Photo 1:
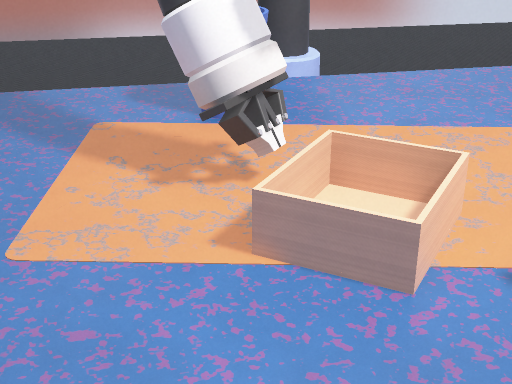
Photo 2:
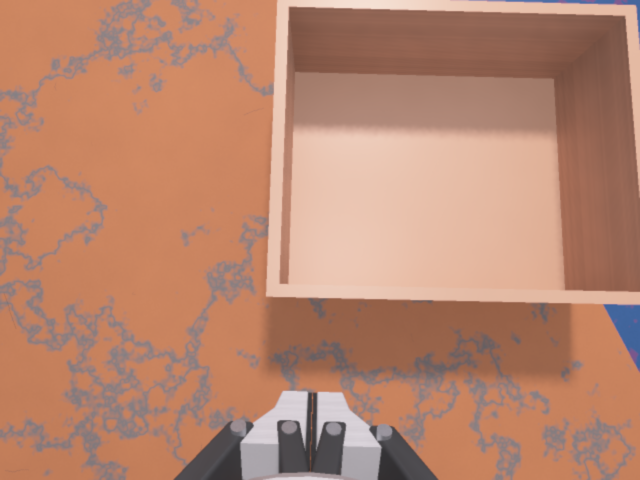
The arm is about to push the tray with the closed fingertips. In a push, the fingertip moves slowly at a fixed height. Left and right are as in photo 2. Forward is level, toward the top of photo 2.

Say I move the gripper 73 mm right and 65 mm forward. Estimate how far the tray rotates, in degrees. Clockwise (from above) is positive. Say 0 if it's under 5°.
-17

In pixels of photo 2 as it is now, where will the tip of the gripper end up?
(510, 223)

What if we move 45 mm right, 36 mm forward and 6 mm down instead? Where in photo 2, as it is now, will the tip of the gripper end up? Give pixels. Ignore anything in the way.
(433, 303)

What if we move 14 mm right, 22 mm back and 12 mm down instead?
(350, 460)

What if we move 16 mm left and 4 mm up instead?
(263, 412)

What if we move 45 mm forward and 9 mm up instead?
(312, 278)
